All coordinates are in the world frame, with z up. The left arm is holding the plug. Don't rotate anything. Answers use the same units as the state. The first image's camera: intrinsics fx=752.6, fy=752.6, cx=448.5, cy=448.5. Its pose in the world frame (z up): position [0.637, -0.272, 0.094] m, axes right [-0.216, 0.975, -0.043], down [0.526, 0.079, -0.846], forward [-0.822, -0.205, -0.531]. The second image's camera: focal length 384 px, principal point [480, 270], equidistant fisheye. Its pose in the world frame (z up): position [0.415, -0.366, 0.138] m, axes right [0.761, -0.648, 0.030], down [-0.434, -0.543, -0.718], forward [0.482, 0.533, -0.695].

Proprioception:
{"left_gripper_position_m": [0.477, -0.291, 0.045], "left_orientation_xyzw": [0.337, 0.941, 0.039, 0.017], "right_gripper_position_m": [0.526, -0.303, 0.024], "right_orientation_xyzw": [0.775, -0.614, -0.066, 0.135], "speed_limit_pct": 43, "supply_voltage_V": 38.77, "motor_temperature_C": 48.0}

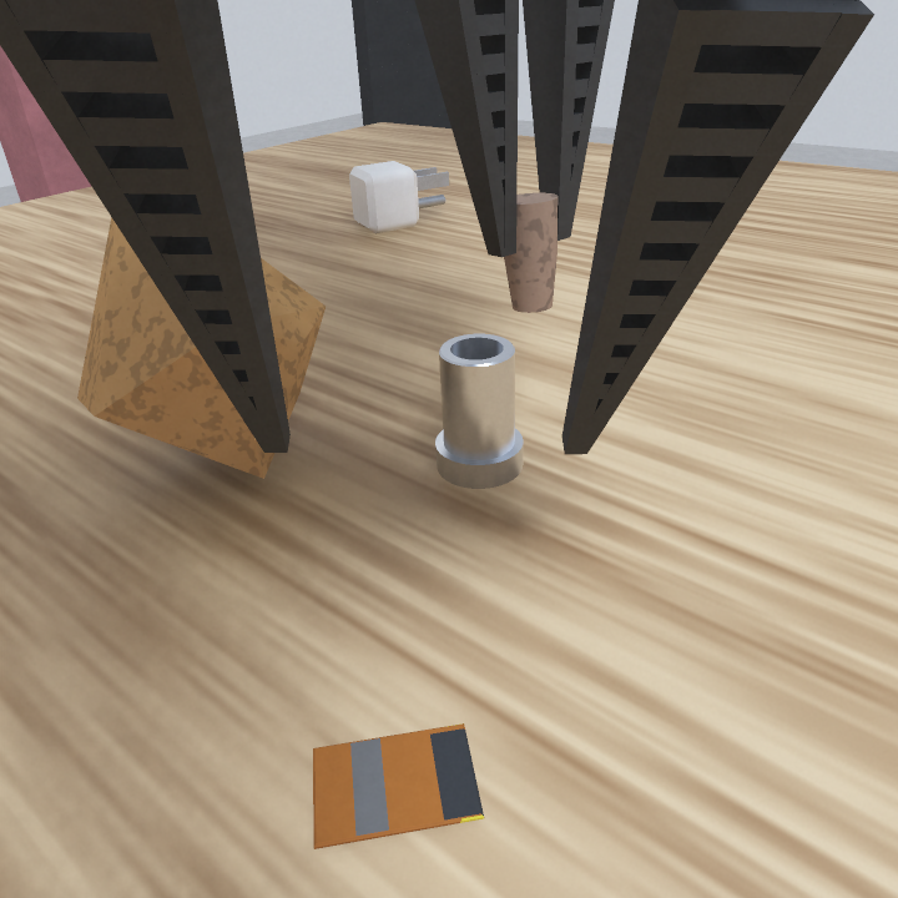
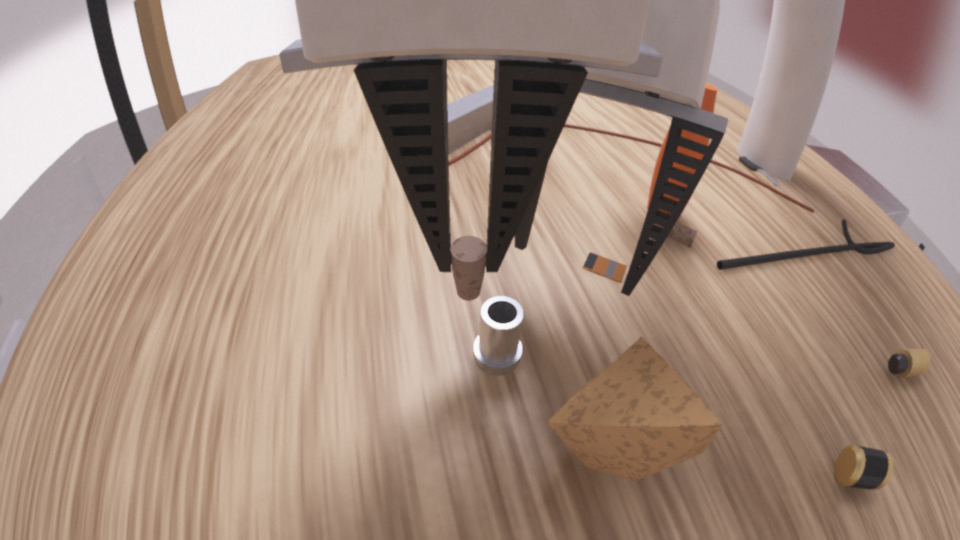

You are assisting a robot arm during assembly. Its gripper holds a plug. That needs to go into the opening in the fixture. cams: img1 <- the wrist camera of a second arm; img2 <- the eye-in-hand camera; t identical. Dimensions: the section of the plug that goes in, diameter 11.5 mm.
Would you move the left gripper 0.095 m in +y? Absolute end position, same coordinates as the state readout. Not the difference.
[0.477, -0.196, 0.045]
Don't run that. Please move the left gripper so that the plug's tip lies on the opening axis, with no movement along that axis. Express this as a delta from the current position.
[0.008, -0.011, 0.000]
